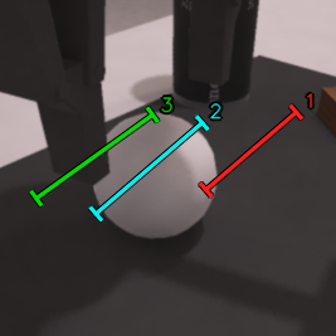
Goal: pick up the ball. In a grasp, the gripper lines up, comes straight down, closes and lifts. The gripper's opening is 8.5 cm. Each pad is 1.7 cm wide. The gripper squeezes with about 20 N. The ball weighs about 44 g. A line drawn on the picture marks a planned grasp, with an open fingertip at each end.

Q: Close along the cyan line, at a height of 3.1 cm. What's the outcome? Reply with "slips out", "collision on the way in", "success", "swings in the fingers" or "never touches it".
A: success
